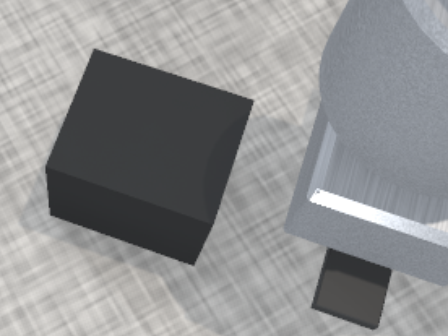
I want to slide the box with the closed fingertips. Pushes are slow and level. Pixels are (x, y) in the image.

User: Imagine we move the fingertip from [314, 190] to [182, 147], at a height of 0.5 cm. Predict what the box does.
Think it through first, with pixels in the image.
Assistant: In the image, it goes mostly left.
The center of mass is at [145, 161]. Projected to the push's height, it's at [141, 181].
The push's line passes above the center of mass.
Pushing left, above the center of mass, turns it counterclockwise.
Answer: It slides, and turns counterclockwise by about 15° (seen from above).
